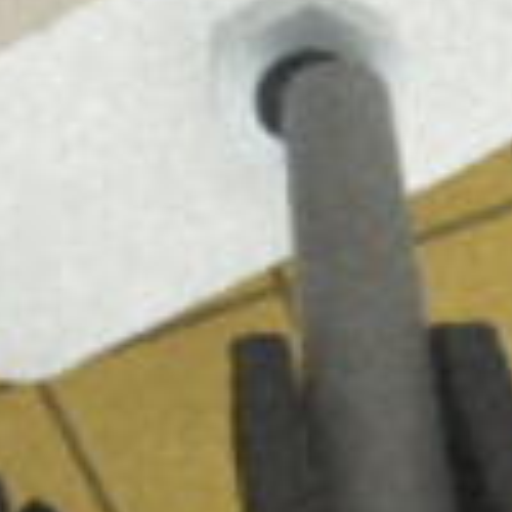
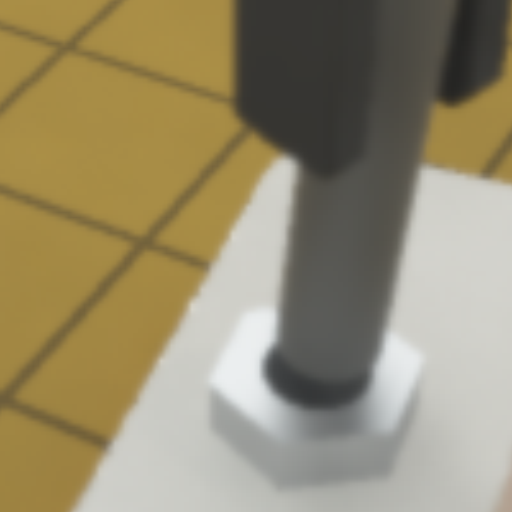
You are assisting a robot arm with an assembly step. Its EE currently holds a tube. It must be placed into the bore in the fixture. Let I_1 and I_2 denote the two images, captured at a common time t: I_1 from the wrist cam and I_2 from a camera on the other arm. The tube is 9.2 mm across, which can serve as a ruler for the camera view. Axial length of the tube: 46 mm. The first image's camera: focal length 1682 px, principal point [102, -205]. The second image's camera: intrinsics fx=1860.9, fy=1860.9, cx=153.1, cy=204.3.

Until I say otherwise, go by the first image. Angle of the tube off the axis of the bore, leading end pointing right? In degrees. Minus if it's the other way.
7

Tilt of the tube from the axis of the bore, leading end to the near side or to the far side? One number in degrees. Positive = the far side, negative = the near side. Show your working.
Leading end at [336, 103]
30 mm back along its center line: [369, 393]
If it were straight, that would be at [407, 337]
The difference has a component of 49.6 px to the far side
At about 12.13 px/mm, that's 49.6 / 12.13 = 4.1 mm
Its back end leans asin(4.1 / 30) = 8° that way, so its leading end points to the near side
=> -8
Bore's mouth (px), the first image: [308, 99]
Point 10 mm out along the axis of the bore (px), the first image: [327, 164]
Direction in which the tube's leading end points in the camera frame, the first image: [0.05, -0.50, 0.87]
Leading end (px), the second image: [329, 336]
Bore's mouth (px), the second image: [317, 369]
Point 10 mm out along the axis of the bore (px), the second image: [322, 279]
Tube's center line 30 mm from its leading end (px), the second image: [371, 82]
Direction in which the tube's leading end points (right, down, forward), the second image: [-0.03, 0.65, 0.76]
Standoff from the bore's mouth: 2.1 mm
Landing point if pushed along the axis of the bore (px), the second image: [328, 354]
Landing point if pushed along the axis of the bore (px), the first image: [332, 90]
